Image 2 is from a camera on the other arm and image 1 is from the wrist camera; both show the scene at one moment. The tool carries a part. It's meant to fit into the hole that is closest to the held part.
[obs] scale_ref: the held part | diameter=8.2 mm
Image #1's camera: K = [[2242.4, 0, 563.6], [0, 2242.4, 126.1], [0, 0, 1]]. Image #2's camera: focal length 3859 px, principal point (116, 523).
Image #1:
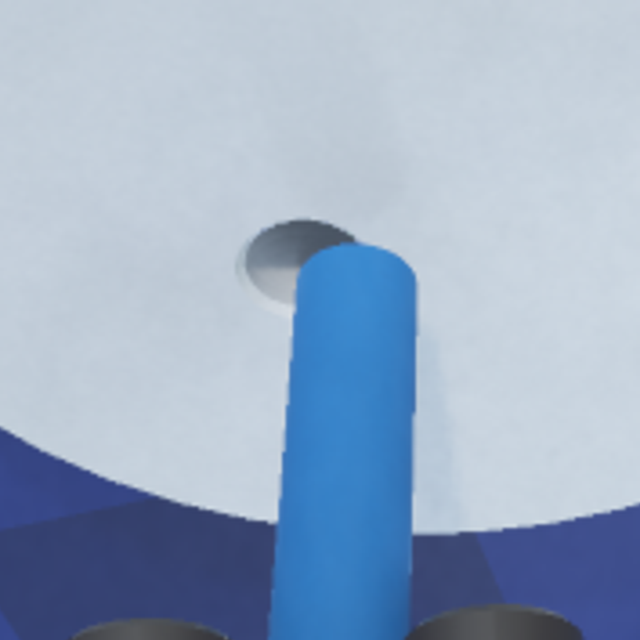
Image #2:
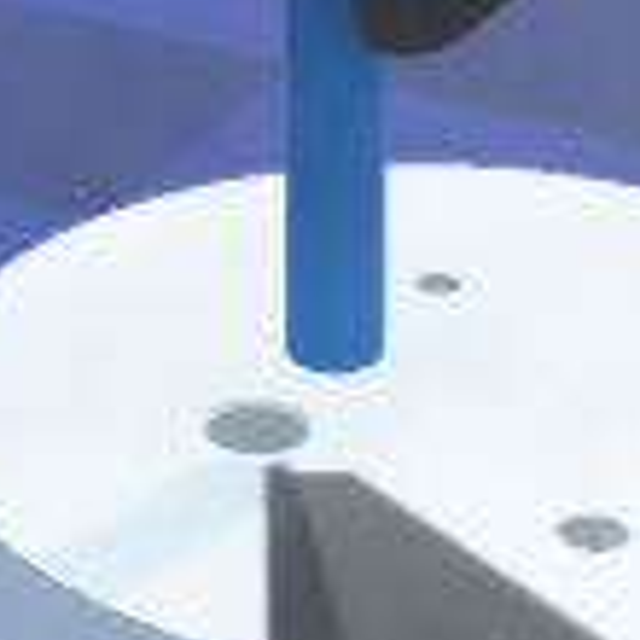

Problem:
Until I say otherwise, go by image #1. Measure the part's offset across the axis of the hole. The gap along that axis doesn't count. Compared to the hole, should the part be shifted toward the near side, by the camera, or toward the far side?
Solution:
Toward the far side, 5.2 mm.
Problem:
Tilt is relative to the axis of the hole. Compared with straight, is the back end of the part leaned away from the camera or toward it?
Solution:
Away from the camera
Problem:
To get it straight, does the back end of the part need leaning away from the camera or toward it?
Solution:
Toward the camera
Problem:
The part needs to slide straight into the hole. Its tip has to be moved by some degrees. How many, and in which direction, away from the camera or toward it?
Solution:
2.4 degrees, away from the camera.
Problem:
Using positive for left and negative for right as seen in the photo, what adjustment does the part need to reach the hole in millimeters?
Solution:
+3.7 mm
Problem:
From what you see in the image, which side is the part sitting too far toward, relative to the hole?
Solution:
The right
